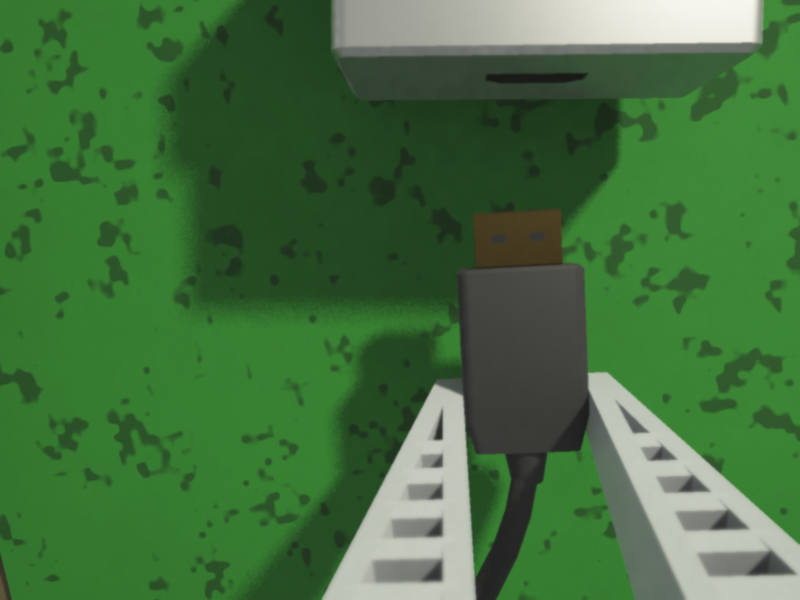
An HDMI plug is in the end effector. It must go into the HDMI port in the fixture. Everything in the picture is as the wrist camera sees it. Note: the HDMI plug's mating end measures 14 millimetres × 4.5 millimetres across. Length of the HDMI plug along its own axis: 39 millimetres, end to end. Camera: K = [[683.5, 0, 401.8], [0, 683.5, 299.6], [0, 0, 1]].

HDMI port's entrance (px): [534, 78]
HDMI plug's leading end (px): [515, 211]
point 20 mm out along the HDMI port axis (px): [532, 205]
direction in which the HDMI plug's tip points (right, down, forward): [-0.06, -1.00, -0.08]
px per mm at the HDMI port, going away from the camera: 1.5
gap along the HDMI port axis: 21 mm
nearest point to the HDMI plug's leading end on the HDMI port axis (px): [532, 211]
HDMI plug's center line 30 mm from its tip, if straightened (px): [512, 391]
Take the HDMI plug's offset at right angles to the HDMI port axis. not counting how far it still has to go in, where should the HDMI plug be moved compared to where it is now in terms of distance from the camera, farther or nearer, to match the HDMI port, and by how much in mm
nearer, 2 mm
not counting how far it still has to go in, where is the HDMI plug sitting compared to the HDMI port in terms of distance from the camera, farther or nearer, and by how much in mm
farther, 2 mm
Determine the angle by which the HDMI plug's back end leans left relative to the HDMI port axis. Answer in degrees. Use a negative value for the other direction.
-3
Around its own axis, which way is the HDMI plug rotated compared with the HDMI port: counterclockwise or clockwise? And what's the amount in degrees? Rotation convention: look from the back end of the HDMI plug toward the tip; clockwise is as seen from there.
counterclockwise, 1°
